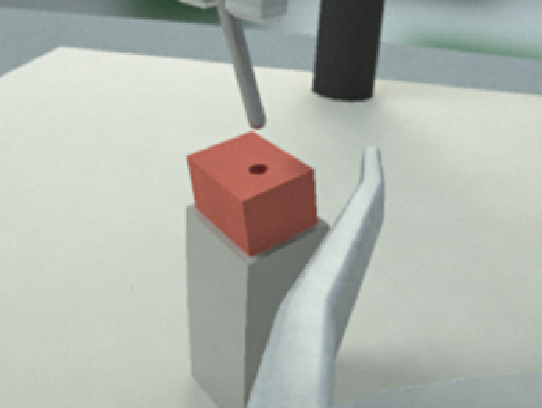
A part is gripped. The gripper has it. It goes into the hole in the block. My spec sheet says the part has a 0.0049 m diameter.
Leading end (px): (259, 128)
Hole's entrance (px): (258, 169)
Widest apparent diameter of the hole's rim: 20 px
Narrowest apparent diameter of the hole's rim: 10 px
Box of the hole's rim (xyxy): [248, 163, 268, 174]
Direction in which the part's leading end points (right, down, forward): [0.18, 0.90, 0.40]
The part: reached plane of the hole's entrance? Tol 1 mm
No
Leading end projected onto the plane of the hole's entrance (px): (263, 165)
